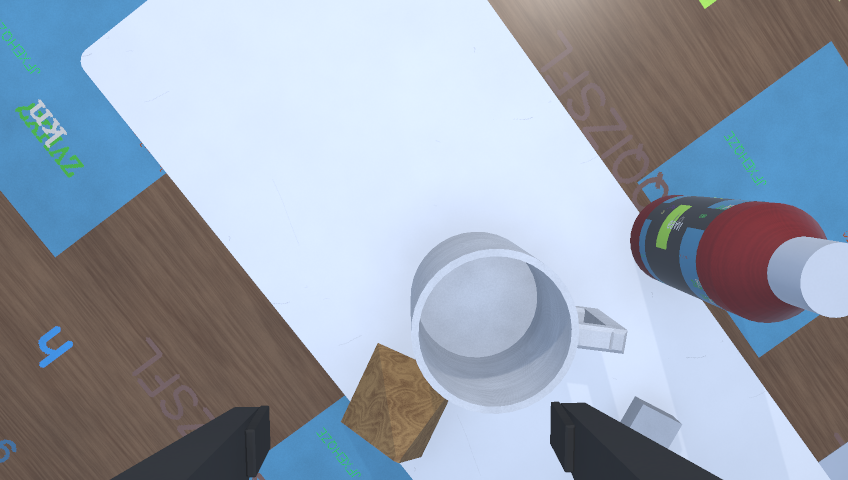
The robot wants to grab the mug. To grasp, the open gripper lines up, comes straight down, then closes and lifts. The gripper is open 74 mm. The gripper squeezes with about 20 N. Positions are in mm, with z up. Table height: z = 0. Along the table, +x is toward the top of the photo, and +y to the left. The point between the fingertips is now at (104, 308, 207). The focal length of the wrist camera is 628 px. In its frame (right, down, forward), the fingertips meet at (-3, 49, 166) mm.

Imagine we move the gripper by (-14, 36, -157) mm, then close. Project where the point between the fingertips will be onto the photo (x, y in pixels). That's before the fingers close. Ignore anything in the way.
(340, 329)

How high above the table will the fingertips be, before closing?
50 mm

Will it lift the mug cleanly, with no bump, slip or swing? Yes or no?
No

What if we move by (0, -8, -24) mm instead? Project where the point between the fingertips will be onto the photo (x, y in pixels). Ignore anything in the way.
(437, 392)

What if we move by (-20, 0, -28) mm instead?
(410, 449)
